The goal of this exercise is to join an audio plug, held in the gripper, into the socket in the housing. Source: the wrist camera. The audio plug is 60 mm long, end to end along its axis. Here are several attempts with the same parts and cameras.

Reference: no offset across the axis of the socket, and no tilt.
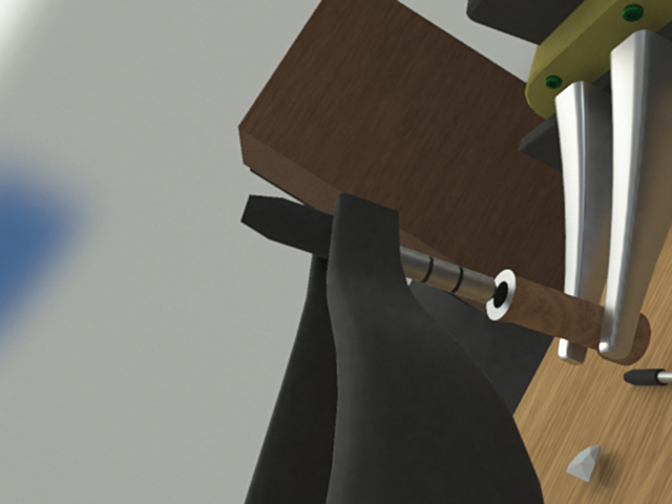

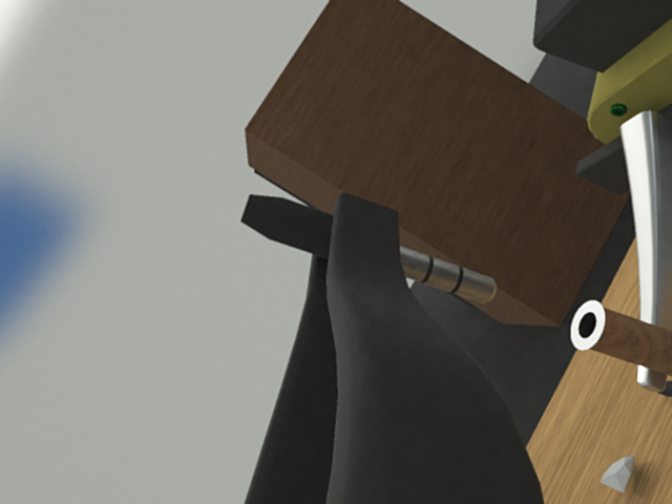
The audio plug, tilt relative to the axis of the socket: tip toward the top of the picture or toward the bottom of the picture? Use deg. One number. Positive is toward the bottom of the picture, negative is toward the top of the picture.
0

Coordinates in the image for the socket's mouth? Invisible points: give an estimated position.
[587, 325]

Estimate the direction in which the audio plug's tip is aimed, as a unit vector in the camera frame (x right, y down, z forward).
[0.93, 0.32, 0.18]

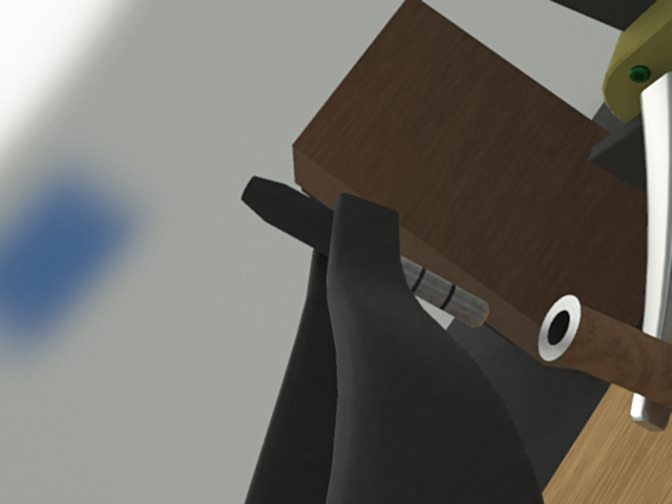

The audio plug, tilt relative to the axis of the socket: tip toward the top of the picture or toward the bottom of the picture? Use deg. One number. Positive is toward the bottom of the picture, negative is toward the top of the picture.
5

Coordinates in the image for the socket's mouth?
[558, 327]

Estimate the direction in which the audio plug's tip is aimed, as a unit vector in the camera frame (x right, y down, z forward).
[0.88, 0.48, -0.01]

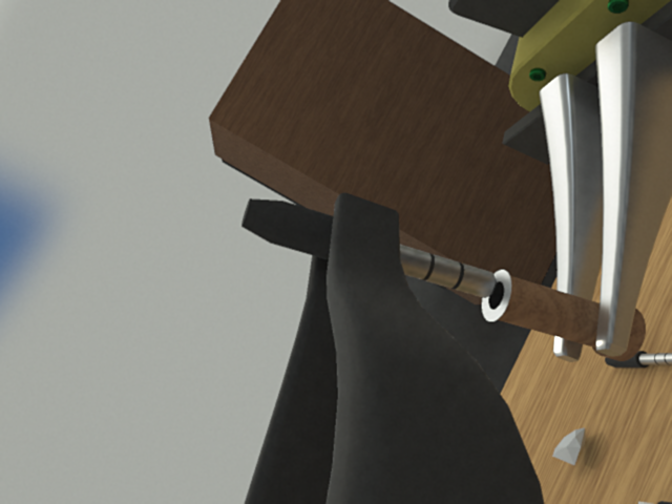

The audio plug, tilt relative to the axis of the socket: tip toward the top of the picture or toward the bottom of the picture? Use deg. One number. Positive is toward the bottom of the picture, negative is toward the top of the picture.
0

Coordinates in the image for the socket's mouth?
[496, 295]

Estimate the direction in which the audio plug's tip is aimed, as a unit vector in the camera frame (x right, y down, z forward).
[0.93, 0.28, 0.22]

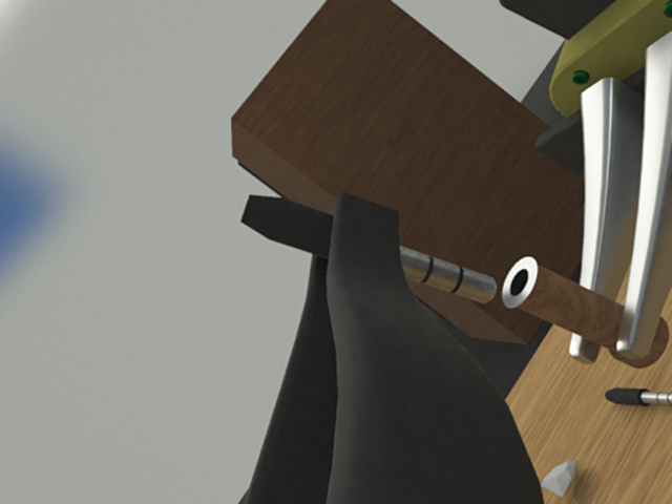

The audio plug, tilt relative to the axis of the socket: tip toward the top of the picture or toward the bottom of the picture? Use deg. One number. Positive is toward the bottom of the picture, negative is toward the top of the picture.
-5

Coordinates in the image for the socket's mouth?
[519, 282]

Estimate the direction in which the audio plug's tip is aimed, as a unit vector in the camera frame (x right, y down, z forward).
[0.93, 0.31, 0.18]

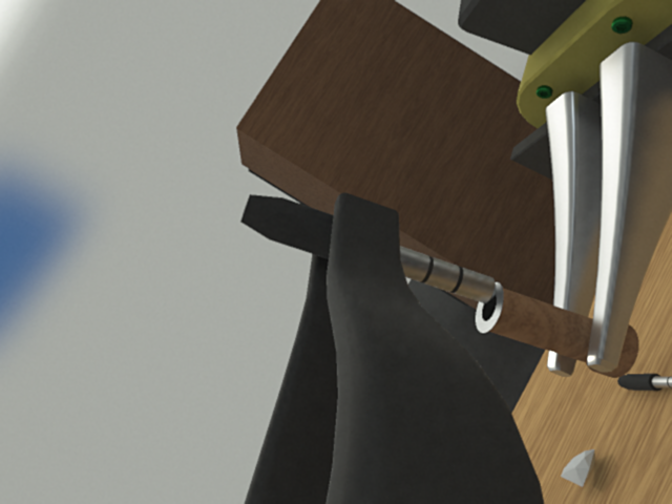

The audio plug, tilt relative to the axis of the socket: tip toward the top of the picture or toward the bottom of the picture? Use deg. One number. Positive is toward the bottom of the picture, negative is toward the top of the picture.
0

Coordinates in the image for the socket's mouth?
[489, 307]

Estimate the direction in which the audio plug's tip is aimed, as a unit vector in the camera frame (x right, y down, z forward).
[0.93, 0.31, 0.18]
